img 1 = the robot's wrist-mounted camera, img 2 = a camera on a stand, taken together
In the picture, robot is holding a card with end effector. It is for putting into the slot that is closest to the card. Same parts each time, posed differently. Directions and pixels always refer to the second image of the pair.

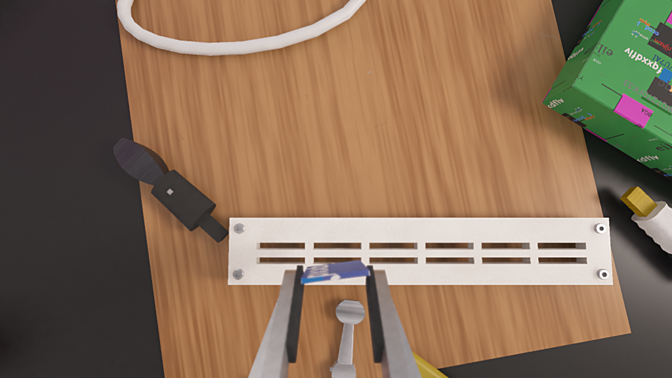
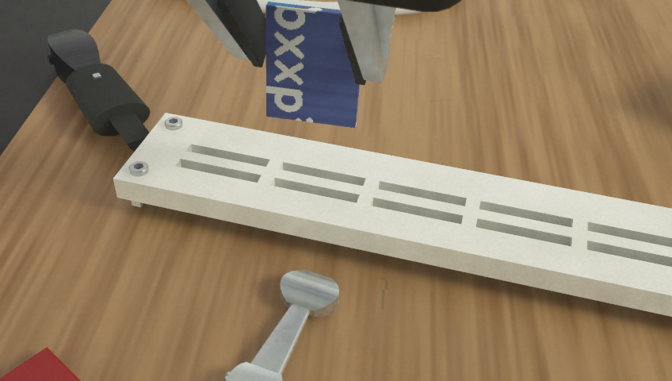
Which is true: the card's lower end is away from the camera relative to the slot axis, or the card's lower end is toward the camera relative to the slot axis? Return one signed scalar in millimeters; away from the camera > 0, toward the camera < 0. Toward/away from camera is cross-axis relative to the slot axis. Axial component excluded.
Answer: 1
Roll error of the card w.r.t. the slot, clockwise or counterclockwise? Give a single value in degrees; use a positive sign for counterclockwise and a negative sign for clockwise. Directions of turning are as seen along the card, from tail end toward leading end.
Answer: 7
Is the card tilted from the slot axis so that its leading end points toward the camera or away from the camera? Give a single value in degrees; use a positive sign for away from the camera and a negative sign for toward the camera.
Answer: -2

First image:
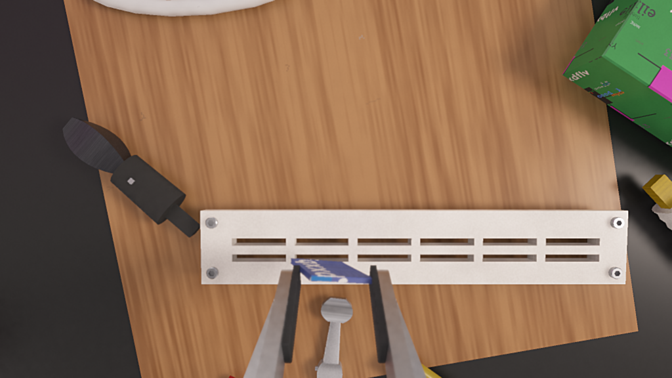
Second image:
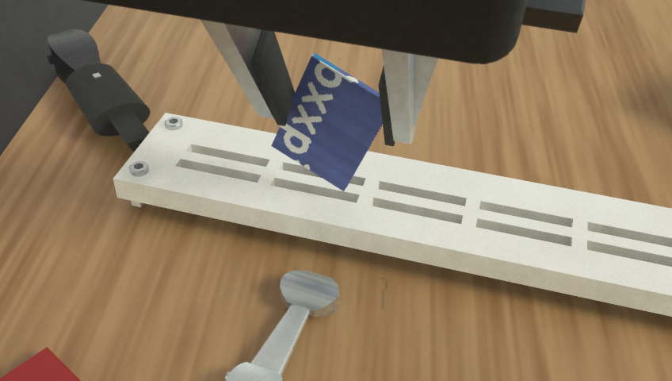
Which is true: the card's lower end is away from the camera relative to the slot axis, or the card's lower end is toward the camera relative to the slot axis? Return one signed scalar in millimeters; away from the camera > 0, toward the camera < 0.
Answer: 1
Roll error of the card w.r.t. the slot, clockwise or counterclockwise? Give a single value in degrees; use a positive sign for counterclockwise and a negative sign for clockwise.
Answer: -8
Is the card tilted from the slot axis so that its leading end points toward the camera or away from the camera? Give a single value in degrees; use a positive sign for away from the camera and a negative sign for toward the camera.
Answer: 3
